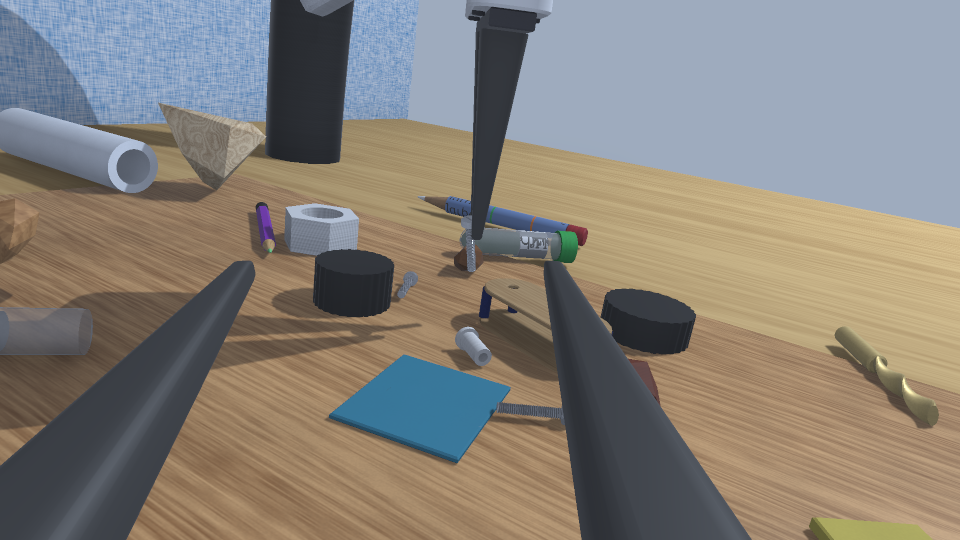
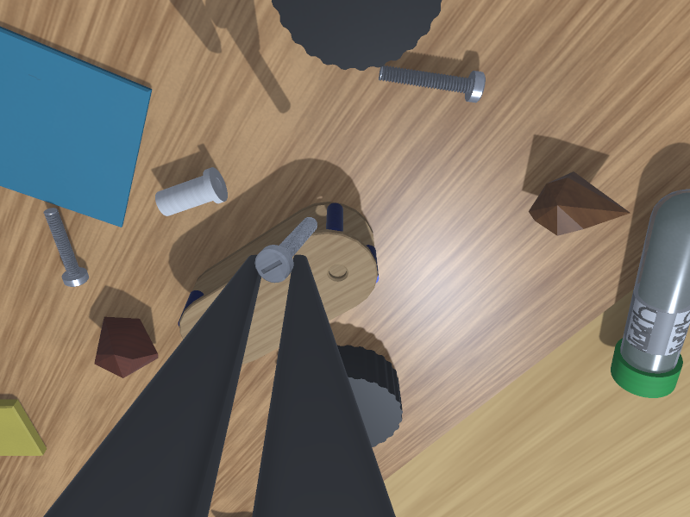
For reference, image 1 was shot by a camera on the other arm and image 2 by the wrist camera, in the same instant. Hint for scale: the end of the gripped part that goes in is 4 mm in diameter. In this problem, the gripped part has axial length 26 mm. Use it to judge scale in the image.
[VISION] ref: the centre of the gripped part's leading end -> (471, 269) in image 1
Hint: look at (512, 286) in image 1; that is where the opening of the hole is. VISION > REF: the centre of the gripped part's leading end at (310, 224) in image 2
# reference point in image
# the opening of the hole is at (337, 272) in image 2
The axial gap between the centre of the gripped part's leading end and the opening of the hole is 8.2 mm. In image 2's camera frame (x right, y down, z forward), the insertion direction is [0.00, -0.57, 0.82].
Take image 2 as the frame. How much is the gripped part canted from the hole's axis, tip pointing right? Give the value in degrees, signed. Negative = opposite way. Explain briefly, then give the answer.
Tip at (310, 224)
20 mm back along its center line: (282, 254)
If it were straight, that would be at (305, 270)
The difference has a component of 23.6 px left
At about 4.62 px/mm, that's 23.6 / 4.62 = 5.1 mm
Its tail end leans asin(5.1 / 20) = 15° that way, so its tip points right
=> 15
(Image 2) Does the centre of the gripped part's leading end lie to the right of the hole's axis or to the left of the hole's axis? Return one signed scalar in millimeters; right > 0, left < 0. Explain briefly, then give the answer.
Tip at (310, 224), hole at (337, 272)
Gap along the axis ≈ 8.2 mm
Pushed straight in, it lands at (312, 208)
Its miss has a component of 28.8 px left
Scale that way ≈ 3.59 px/mm
Offset = 28.8 / 3.59 = 8.0 mm
=> -8.0
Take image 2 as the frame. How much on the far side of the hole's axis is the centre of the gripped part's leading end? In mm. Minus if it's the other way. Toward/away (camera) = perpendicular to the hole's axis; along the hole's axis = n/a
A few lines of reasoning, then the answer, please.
Image 2: tip at (310, 224), hole at (337, 272)
Image 1: tip at (471, 269), hole at (512, 286)
Let g be the gap along the axis, d the offset away from image 2's camera, and s the offset to the right in image 2
s ≈ -8.0 mm
In image 2 it looks -12.3 mm out along the axis: 0.59 g + 0.81 d + 0.04 s = -12.3
In image 1 it looks 4.4 mm out along the axis: 0.94 g + 0.03 d + 0.33 s = 4.4
Solving: g = 8.2 mm, d = -20.7 mm
=> -20.7
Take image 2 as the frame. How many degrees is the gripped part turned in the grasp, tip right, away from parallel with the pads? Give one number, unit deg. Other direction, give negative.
14
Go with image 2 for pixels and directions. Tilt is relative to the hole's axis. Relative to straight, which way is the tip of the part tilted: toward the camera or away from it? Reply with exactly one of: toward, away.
away
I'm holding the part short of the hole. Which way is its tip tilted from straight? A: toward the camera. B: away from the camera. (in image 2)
B
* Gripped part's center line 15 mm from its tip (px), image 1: (470, 241)
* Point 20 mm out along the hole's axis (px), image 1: (519, 246)
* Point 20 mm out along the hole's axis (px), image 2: (337, 318)
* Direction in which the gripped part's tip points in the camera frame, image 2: [0.25, -0.40, 0.88]
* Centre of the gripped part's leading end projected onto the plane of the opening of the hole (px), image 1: (469, 286)
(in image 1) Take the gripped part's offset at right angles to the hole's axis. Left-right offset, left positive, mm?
20.2 mm
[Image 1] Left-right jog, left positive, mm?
-20.2 mm
